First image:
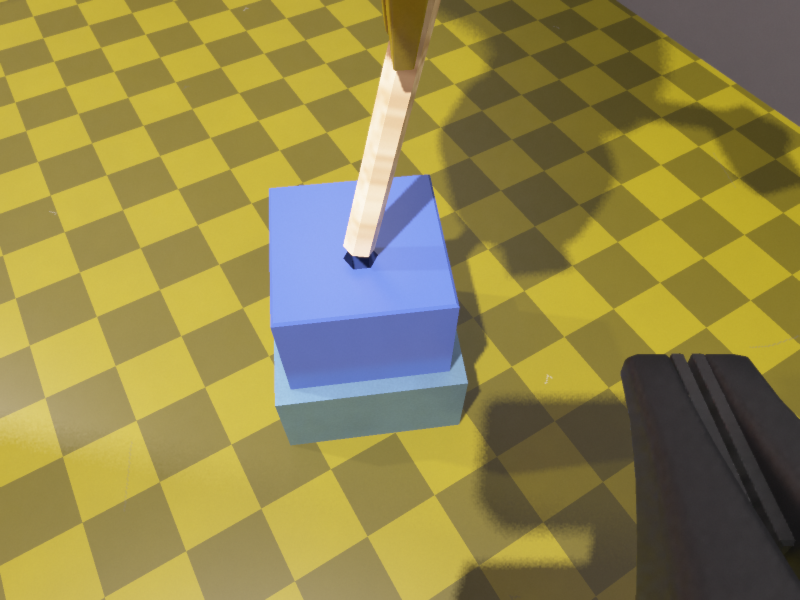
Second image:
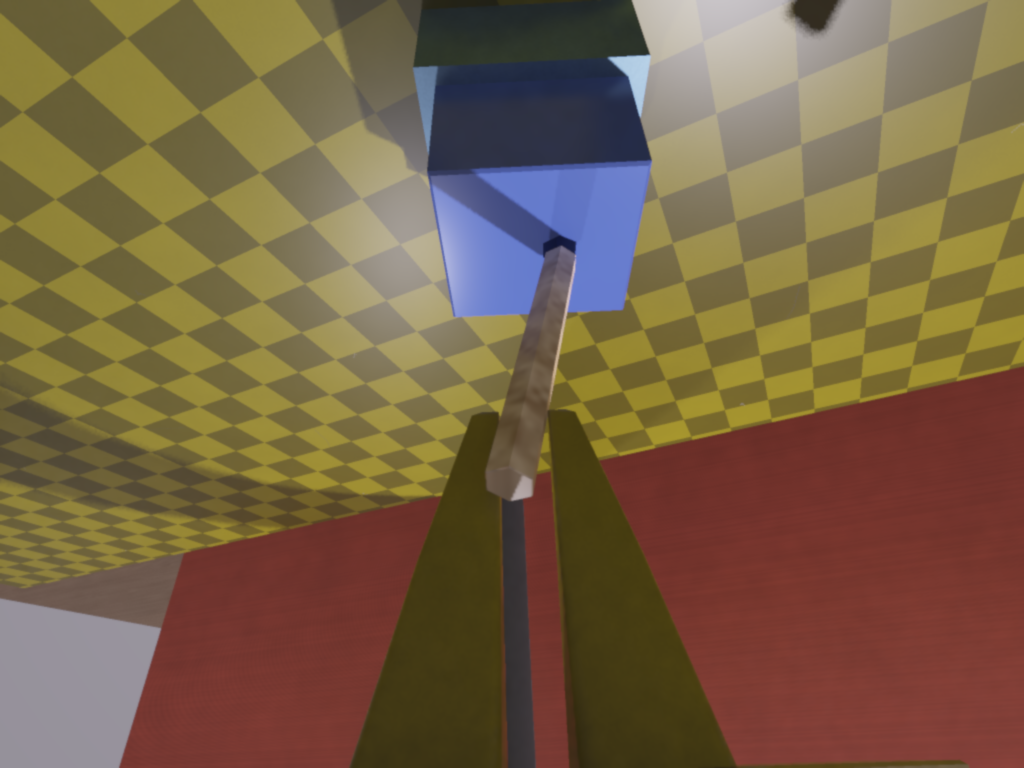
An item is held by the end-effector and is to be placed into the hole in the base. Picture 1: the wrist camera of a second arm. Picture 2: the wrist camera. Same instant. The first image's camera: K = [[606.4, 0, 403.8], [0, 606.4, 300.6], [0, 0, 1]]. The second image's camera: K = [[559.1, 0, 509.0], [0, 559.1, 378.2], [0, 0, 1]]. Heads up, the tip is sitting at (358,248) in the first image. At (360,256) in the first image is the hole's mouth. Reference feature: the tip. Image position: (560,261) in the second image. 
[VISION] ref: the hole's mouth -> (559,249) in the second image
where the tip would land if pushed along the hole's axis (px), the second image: (559,250)
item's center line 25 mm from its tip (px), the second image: (549,308)
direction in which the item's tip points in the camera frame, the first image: [-0.24, 0.72, 0.65]
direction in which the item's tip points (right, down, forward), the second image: [0.18, -0.64, 0.74]
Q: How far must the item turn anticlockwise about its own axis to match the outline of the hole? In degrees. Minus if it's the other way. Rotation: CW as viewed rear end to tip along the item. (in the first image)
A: 0
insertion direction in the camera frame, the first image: [-0.01, 0.56, 0.83]
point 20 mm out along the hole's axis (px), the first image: (357,213)
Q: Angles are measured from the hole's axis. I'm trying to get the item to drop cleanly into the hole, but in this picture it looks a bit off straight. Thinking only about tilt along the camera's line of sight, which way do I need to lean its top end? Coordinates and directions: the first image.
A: Toward the camera
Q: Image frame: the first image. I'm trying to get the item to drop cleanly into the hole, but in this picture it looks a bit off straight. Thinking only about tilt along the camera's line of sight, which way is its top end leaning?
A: Away from the camera
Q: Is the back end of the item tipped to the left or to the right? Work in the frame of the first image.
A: right
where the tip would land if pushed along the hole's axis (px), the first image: (359,256)
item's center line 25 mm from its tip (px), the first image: (375,179)
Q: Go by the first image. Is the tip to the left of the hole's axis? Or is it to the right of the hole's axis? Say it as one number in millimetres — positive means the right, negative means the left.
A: 0
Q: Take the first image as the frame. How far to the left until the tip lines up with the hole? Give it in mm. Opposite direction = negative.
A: 0
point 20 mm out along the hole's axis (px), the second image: (564,301)
